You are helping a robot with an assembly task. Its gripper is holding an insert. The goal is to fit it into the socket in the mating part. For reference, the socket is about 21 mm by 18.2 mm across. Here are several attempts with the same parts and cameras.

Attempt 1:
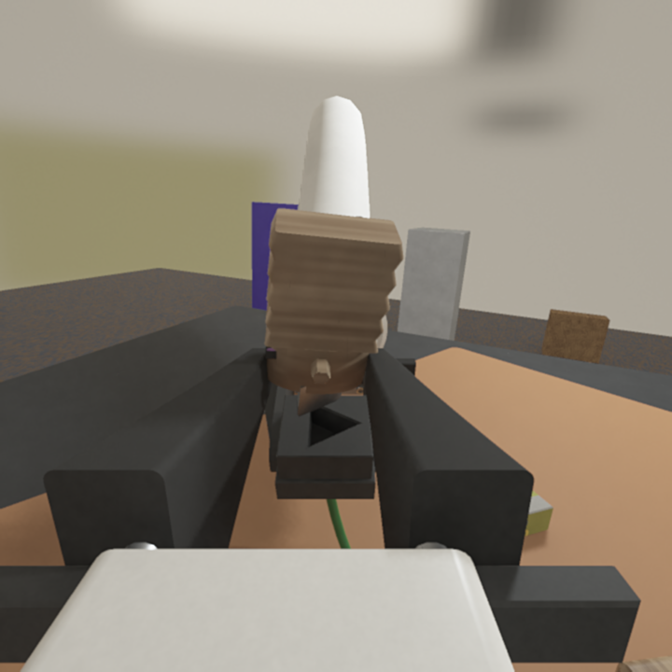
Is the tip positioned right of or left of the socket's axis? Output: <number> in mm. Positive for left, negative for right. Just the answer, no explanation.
4.7

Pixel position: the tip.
(311, 400)

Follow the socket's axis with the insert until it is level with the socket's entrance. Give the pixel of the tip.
(312, 427)

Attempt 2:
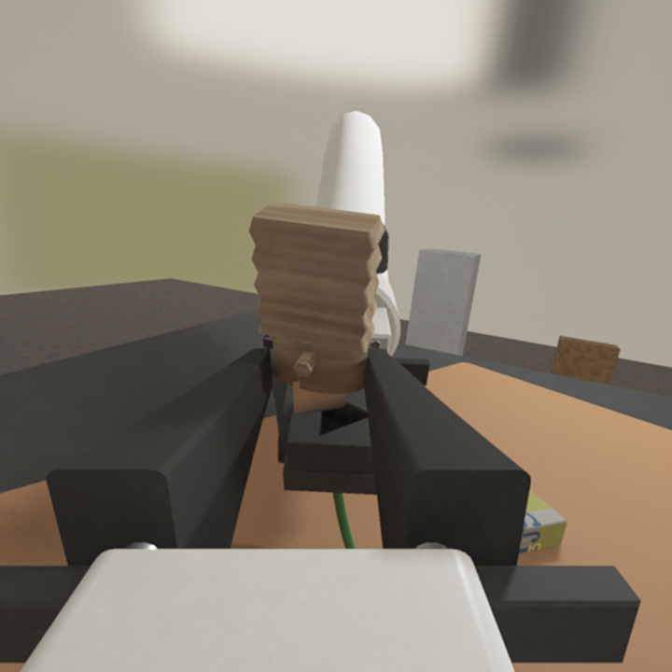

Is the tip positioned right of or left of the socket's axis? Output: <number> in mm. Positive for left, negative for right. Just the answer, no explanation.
7.2

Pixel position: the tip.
(317, 402)

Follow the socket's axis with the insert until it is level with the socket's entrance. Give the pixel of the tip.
(317, 419)

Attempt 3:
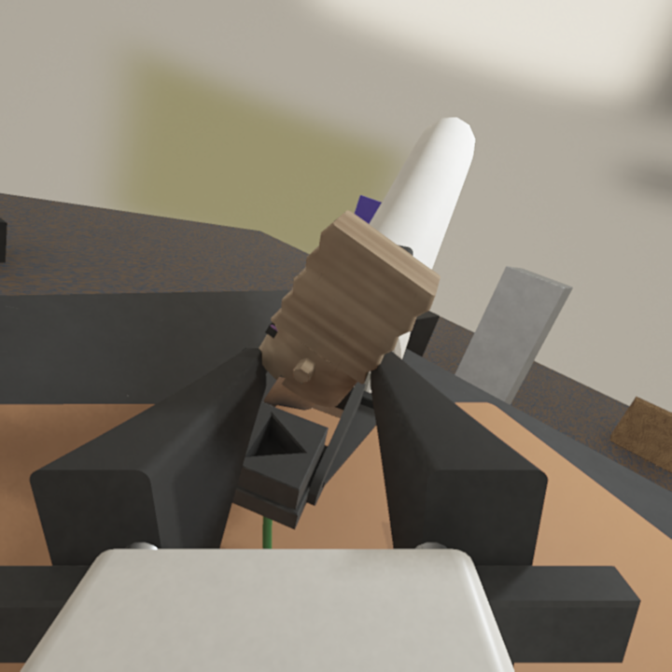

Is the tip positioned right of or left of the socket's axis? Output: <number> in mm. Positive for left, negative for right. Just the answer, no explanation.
-1.9

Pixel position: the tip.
(284, 396)

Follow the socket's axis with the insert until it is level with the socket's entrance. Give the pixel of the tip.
(279, 435)

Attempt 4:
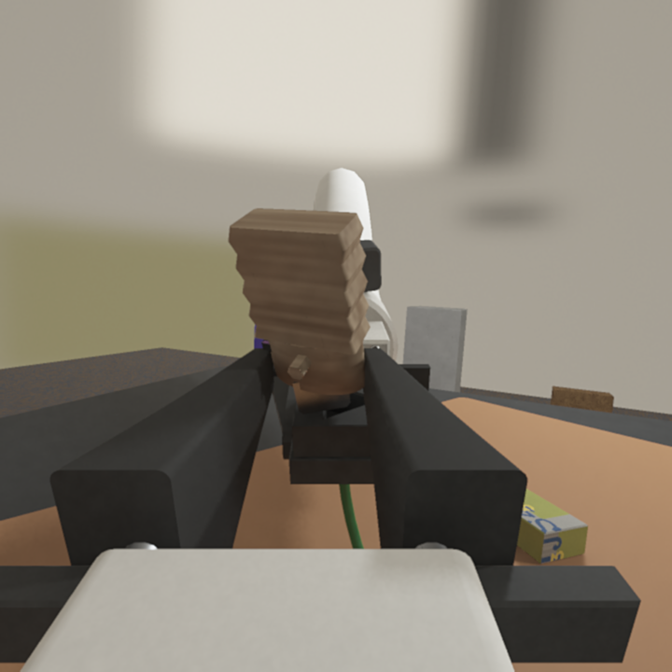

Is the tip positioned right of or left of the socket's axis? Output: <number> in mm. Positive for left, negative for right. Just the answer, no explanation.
6.5

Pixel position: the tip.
(323, 401)

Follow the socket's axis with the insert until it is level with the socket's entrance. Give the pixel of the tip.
(323, 406)

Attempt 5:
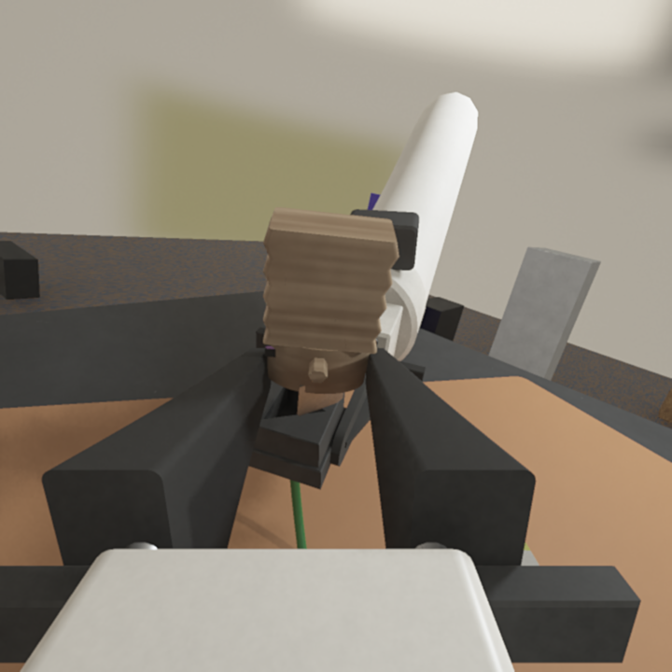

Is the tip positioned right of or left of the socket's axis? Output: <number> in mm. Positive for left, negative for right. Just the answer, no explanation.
-7.8

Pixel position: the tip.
(313, 400)

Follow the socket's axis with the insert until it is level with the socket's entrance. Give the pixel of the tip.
(312, 417)

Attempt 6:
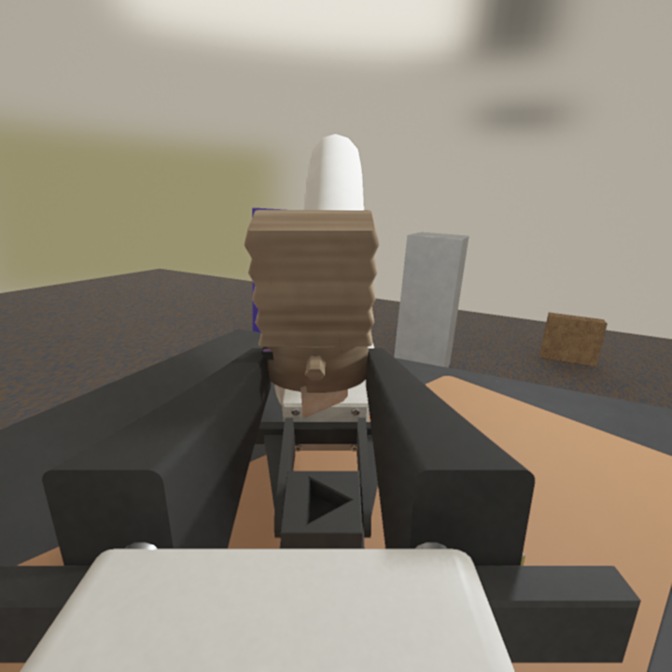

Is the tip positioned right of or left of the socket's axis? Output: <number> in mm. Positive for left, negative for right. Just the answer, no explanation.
0.0

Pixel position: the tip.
(318, 401)

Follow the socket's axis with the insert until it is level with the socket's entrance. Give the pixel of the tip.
(322, 499)

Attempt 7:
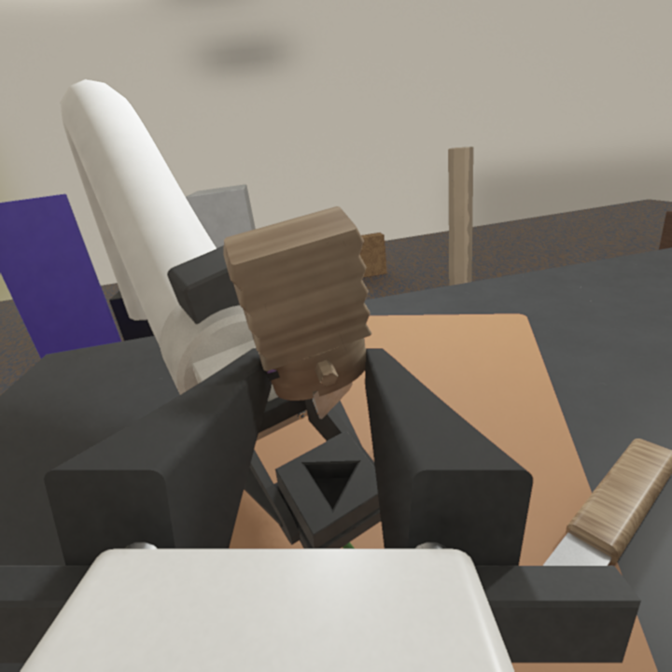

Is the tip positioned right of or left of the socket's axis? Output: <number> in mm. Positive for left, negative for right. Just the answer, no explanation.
1.7

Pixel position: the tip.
(326, 398)

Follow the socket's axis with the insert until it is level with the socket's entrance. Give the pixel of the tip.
(327, 450)

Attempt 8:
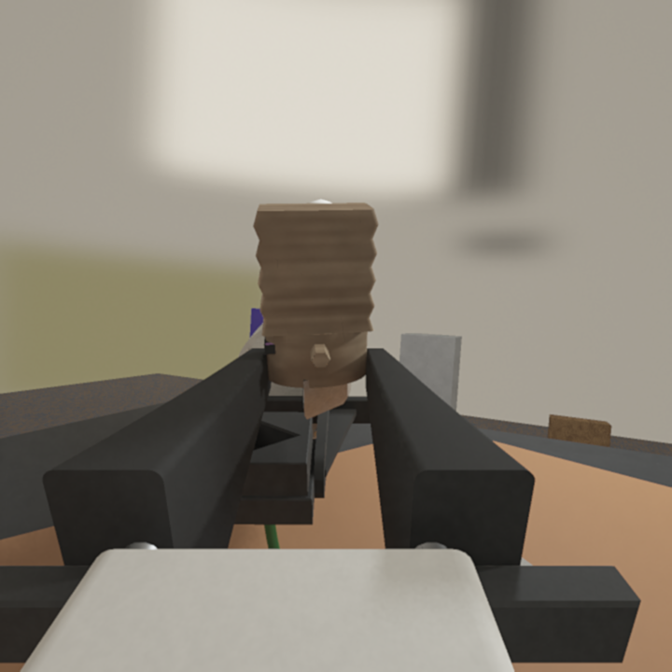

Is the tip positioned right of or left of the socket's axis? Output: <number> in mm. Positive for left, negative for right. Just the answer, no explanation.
-19.5

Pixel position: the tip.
(318, 405)

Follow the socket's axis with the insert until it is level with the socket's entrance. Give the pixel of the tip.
(318, 433)
